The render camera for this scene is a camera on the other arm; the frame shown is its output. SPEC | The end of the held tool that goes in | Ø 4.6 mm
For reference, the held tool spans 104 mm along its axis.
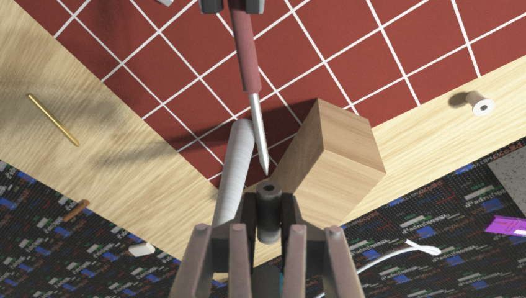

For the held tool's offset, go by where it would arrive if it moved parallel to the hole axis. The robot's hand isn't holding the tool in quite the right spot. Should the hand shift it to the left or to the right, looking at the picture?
It should shift it to the right.

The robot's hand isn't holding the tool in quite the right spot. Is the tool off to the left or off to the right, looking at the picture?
It's off to the left.

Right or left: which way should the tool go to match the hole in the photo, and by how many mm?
Right, 1.0 mm

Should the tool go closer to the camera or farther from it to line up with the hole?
Closer

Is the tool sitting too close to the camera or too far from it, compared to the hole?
Too far

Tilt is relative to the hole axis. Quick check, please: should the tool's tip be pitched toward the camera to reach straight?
No

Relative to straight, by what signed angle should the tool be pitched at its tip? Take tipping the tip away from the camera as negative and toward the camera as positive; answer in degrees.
-16°

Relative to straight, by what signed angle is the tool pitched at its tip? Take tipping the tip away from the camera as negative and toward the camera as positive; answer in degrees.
+16°

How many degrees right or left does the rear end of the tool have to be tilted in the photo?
10° right.

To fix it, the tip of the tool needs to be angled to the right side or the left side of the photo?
It needs to be angled to the left side.
